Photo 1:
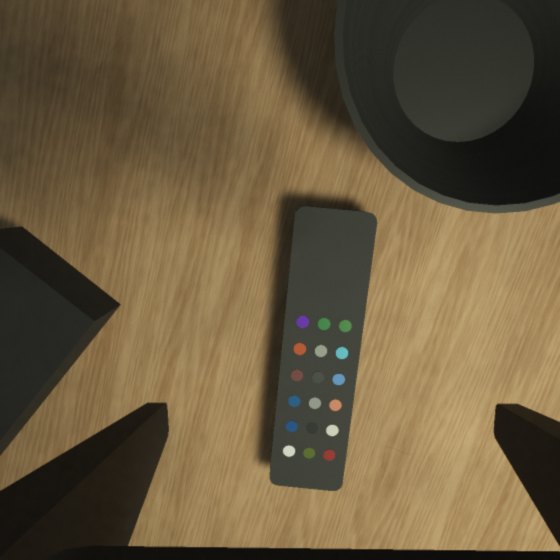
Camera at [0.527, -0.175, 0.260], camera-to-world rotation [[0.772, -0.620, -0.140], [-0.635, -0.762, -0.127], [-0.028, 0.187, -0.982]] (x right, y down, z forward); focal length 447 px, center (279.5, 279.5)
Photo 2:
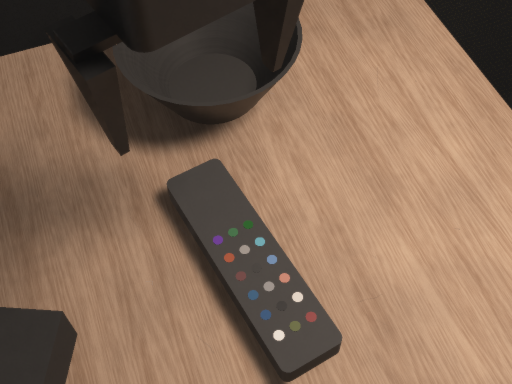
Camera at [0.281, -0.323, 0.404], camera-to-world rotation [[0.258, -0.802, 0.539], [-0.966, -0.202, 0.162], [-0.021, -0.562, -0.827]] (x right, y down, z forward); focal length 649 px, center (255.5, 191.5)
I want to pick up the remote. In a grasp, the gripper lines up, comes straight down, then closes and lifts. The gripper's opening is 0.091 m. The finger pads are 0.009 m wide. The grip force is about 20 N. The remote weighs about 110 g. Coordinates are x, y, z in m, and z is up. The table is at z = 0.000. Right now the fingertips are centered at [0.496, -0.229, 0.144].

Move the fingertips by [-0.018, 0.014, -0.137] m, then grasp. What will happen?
A finger hits the remote on the way in.

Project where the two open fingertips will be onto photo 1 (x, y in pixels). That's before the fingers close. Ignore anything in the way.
[194, 303] and [350, 302]

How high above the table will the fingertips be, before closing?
0.007 m

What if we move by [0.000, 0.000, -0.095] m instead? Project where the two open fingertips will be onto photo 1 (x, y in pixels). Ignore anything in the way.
[221, 322] and [407, 322]

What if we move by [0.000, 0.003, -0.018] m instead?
[178, 384] and [464, 384]
